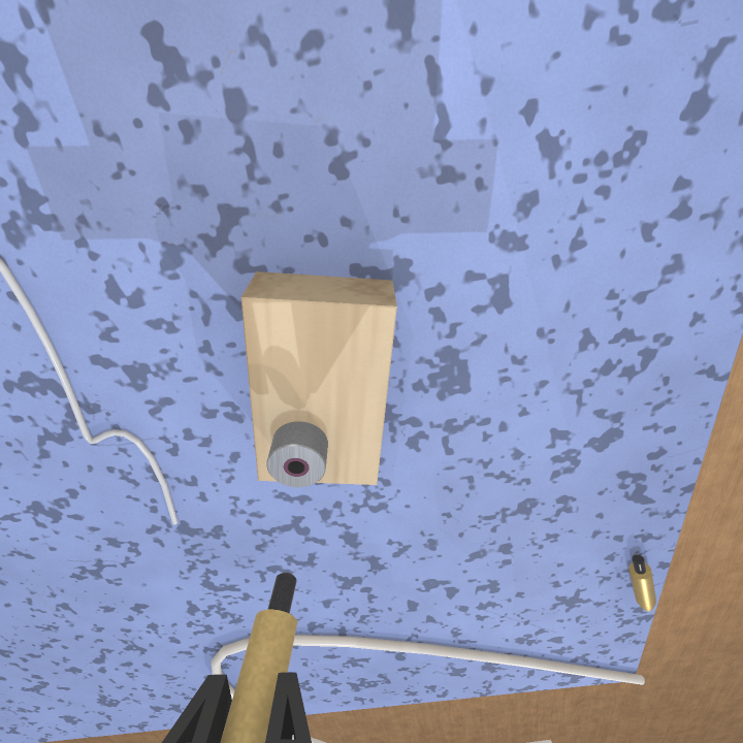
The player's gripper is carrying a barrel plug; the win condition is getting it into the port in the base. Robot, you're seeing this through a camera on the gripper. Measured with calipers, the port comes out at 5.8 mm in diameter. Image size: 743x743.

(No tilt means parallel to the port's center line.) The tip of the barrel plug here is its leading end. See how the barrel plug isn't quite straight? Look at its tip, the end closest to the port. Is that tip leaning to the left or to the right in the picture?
Right
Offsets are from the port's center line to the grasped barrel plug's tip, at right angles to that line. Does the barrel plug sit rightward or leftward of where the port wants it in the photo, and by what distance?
Rightward, 3 mm
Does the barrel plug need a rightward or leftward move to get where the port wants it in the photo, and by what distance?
Leftward, 3 mm
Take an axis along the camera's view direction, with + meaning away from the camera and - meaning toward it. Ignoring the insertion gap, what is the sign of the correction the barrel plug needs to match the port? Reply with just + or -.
-
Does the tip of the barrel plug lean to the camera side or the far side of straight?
It leans to the camera side, by 5°.
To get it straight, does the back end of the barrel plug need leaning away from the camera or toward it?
Toward the camera
